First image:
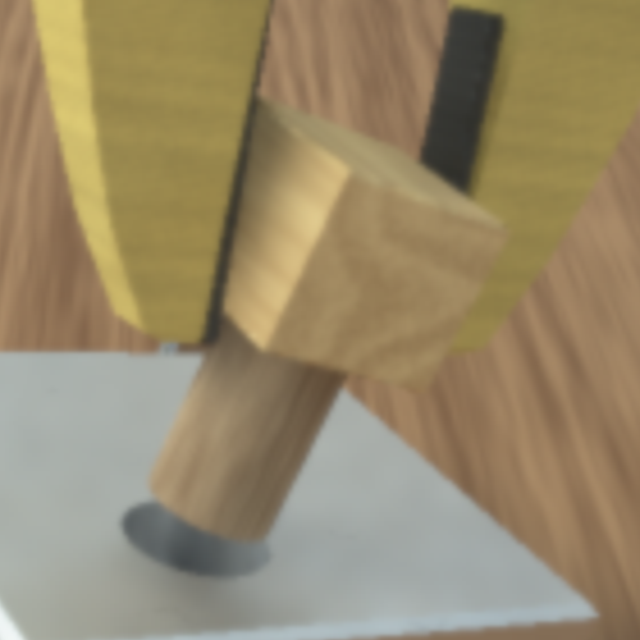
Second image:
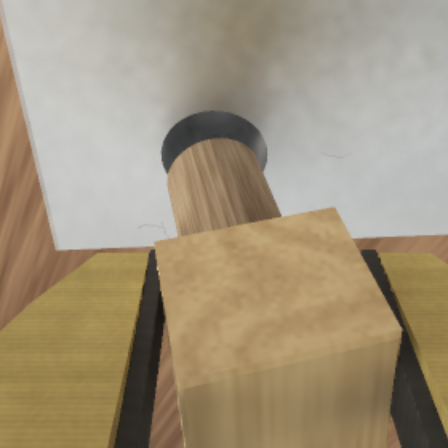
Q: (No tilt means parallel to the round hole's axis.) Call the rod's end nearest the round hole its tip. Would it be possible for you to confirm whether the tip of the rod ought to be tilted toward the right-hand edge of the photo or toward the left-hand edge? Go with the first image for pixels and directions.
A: It ought to be tilted toward the right-hand edge.
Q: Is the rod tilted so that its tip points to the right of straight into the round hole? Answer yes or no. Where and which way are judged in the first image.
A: no
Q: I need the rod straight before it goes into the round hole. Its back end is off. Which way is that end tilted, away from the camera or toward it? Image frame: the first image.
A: Away from the camera.
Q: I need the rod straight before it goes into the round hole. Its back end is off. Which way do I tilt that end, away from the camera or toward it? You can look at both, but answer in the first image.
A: Toward the camera.
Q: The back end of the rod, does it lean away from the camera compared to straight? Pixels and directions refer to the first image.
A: Yes
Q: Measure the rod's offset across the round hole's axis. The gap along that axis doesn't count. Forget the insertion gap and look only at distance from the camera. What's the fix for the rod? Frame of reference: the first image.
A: Move it away from the camera.
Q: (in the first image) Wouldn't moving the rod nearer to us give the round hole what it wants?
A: No
